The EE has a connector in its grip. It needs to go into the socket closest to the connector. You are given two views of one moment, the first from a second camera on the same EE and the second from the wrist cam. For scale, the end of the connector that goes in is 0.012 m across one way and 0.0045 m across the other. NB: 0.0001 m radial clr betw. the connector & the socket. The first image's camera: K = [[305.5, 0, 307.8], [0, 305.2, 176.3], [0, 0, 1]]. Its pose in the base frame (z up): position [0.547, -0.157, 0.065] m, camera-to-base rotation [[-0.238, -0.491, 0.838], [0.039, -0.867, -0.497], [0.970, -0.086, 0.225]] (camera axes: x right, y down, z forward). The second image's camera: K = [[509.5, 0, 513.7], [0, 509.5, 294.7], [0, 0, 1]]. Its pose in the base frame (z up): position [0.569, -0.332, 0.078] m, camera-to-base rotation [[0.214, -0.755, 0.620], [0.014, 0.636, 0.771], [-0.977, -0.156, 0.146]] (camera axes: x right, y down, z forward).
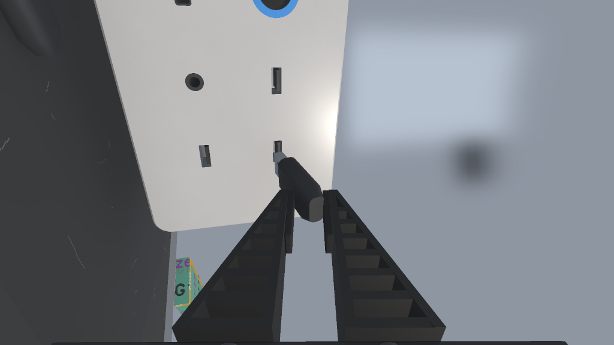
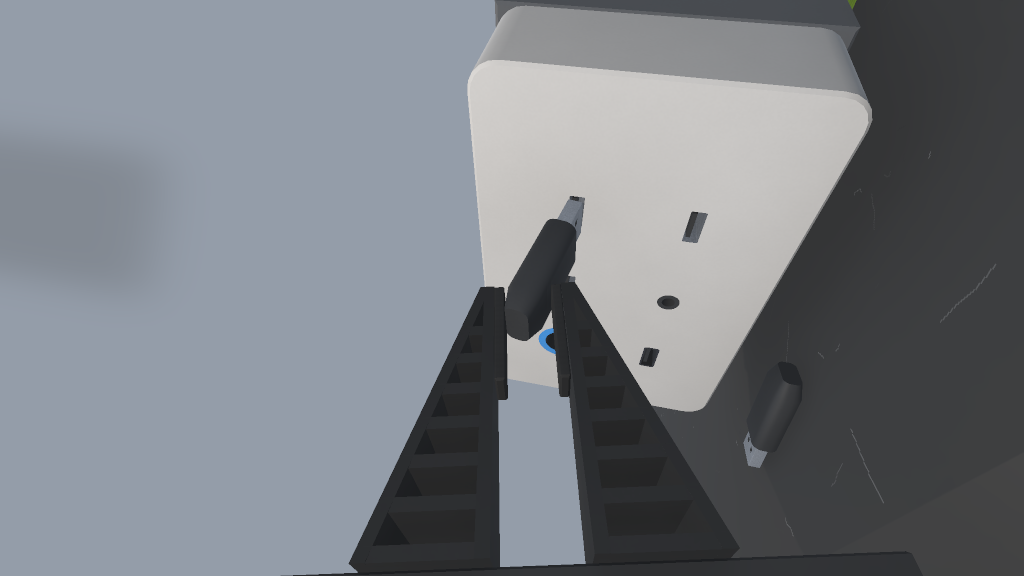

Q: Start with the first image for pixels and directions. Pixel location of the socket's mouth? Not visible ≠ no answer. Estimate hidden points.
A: (277, 151)
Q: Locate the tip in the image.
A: (278, 162)
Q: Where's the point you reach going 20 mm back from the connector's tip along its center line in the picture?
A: (293, 181)
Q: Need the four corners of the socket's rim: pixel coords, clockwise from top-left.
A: (272, 140), (281, 140), (281, 161), (273, 162)
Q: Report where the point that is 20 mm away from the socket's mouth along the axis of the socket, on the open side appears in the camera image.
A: (283, 169)
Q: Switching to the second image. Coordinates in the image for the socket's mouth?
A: (575, 211)
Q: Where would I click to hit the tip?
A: (574, 216)
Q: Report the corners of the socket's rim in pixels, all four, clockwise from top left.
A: (569, 195), (585, 197), (581, 227), (566, 225)
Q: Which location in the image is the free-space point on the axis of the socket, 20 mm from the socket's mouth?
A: (566, 257)
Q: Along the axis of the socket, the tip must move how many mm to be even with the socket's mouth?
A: 6 mm
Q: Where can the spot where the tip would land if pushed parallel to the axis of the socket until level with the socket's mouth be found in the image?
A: (577, 203)
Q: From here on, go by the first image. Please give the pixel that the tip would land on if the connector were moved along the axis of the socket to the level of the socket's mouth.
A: (276, 157)
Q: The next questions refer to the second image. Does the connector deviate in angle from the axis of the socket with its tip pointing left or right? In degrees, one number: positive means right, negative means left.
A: +11
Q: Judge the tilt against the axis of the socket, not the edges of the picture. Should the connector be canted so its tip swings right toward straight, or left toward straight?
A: Left
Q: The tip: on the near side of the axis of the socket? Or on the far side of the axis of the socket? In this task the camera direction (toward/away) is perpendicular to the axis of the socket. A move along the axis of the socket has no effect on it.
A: Near side
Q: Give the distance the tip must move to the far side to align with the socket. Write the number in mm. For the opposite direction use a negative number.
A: +4
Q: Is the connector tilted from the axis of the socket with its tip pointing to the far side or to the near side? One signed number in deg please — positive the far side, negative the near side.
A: -1
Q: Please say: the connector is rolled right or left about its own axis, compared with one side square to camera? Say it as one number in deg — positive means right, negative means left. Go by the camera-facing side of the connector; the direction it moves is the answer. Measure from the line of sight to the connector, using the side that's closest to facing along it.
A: -19
